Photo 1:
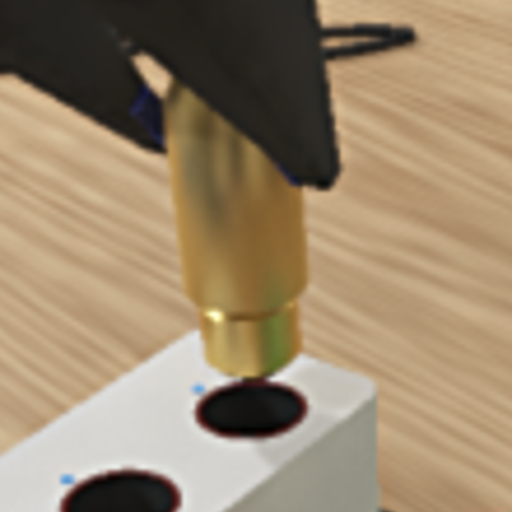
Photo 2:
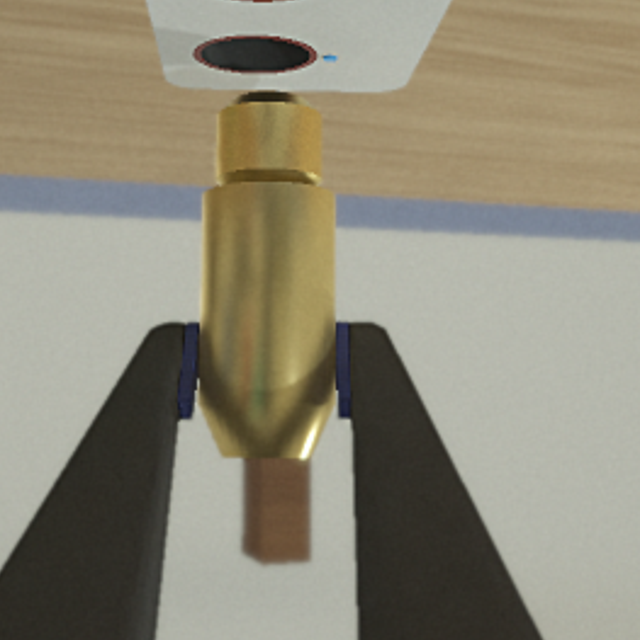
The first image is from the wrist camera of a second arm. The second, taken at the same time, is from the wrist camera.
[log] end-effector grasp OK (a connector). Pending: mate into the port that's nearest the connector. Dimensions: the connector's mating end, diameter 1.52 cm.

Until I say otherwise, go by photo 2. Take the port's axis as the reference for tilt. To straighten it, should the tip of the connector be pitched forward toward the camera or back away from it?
The tip should be pitched forward toward the camera.

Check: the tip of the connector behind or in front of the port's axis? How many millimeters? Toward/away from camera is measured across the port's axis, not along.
4 mm behind

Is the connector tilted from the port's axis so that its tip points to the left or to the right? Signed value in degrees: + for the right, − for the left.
0

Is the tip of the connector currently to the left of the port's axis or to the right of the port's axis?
Right

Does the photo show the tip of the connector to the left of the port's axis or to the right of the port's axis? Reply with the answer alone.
Right
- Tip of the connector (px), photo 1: (253, 362)
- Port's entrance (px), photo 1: (251, 409)
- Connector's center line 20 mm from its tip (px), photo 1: (242, 246)
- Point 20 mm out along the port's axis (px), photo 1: (242, 293)
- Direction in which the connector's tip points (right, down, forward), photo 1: [0.09, 0.80, 0.60]
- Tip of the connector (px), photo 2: (269, 102)
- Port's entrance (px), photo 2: (255, 55)
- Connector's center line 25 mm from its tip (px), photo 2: (268, 273)
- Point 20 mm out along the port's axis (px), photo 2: (254, 193)
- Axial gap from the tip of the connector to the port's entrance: 6 mm
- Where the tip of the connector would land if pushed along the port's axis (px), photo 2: (270, 64)
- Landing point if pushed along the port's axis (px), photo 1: (255, 394)
